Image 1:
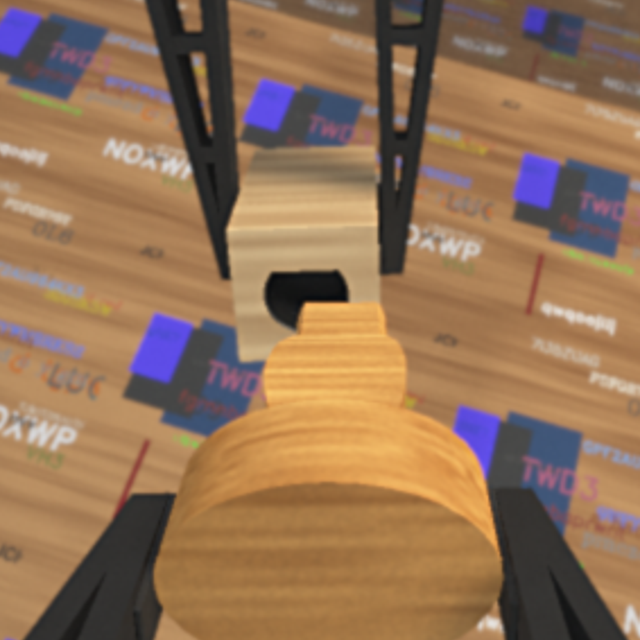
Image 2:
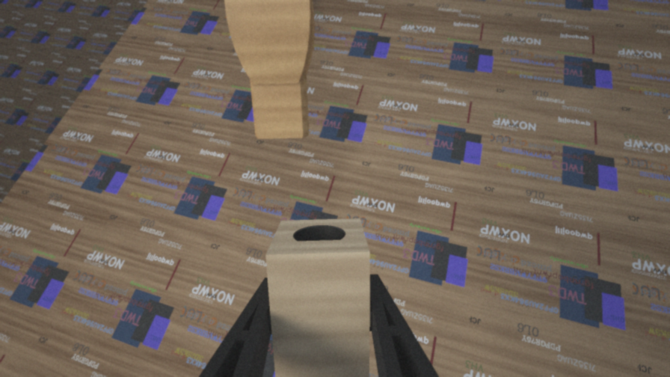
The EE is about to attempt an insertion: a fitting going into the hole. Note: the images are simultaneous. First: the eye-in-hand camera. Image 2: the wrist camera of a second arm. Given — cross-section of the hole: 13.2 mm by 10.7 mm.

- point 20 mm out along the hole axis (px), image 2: x=316, y=158
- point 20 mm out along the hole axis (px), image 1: x=298, y=358
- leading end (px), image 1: x=342, y=324
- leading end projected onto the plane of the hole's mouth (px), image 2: x=289, y=248
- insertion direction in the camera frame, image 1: [-0.01, -0.39, 0.92]
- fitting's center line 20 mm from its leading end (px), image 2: x=275, y=35
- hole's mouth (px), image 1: x=306, y=295
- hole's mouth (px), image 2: x=319, y=234
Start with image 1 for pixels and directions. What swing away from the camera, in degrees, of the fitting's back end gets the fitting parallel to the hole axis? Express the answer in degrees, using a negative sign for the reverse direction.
3.1
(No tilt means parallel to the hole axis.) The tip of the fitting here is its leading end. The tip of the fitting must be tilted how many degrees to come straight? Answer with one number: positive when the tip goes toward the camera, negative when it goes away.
+3.1°
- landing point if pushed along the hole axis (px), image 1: x=346, y=245
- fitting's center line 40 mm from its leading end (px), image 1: x=332, y=508
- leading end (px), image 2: x=282, y=136
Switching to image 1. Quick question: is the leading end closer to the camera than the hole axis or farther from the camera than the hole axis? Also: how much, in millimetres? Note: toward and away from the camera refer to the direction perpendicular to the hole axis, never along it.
closer, 9 mm
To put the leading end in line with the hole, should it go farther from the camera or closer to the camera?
farther
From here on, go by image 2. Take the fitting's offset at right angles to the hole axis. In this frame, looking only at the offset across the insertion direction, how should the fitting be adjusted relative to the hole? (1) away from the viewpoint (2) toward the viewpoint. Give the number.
1
